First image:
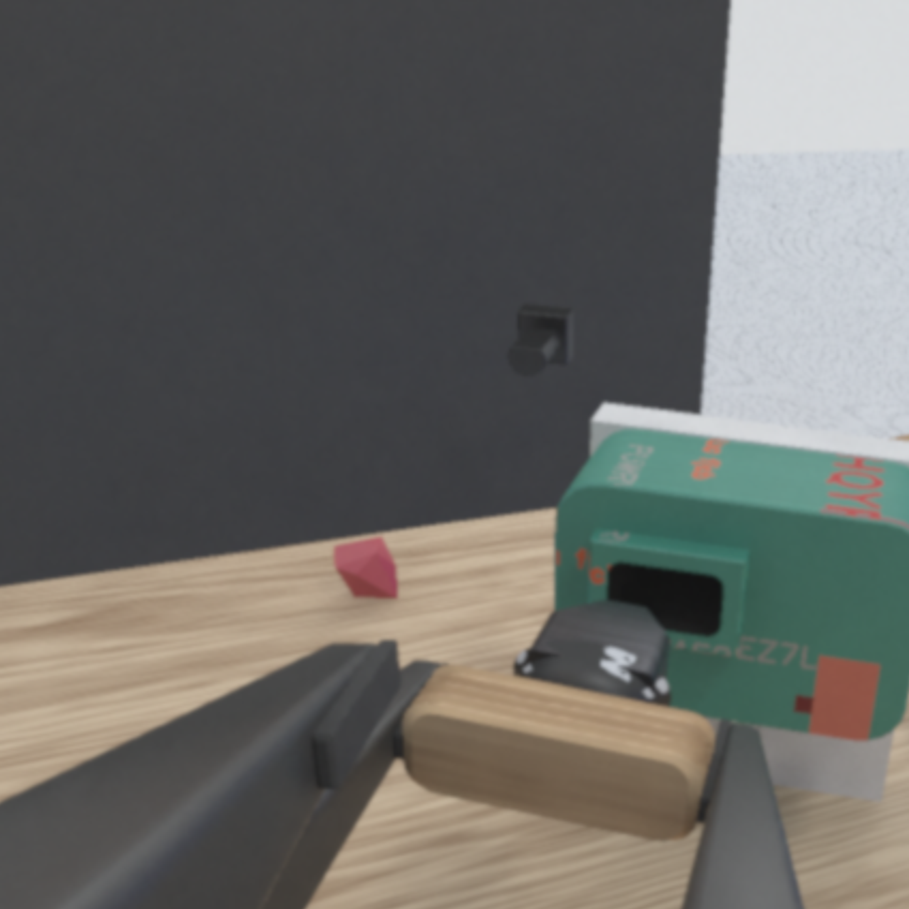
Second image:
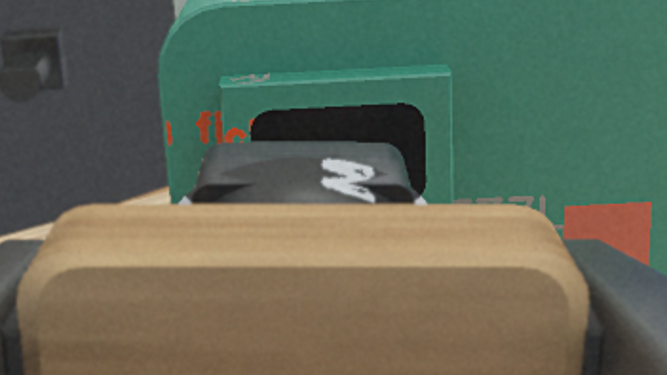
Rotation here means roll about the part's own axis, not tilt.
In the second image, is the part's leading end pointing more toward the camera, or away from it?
Away
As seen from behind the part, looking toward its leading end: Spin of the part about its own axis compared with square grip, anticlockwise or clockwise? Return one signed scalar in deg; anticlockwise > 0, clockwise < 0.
0.0
